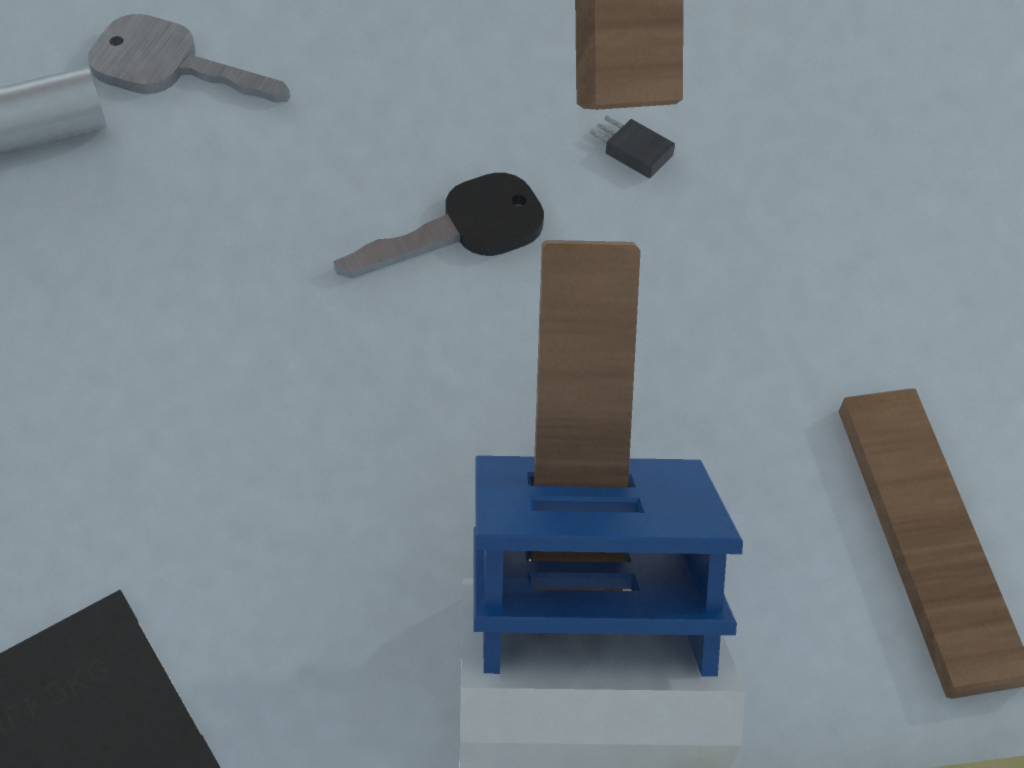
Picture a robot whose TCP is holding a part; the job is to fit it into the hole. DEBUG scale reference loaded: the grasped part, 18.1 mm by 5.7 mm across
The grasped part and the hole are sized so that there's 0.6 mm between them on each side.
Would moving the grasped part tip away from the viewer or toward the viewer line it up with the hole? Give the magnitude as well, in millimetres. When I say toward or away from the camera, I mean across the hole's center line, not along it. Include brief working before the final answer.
Tip at (630, 106), hole at (586, 504)
Gap along the axis ≈ 72.8 mm
Pushed straight in, it lands at (610, 512)
Its miss has a component of 6.9 px toward the viewer
Scale that way ≈ 1.85 px/mm
Offset = 6.9 / 1.85 = 3.7 mm
Answer: 3.7 mm away
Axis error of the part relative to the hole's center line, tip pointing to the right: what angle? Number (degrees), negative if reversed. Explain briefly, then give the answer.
Tip at (630, 106)
10 mm back along its center line: (630, 45)
If it were straight, that would be at (633, 45)
The difference has a component of 3.2 px to the left
At about 6.0 px/mm, that's 3.2 / 6.0 = 0.5 mm
Its rear end leans asin(0.5 / 10) = 3° that way, so its tip points to the right
Answer: 3
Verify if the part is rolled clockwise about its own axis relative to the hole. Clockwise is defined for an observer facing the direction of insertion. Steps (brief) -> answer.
Across its tip, its midline runs from (590, 109) to (668, 103)
Matched to the hole, that would run from (581, 107) to (678, 105)
So it's rolled about 30° anticlockwise
Answer: No
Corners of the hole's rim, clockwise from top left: (533, 496), (636, 498), (640, 511), (535, 509)
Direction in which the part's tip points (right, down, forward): [0.02, 0.97, 0.26]
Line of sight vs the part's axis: 86 degrees
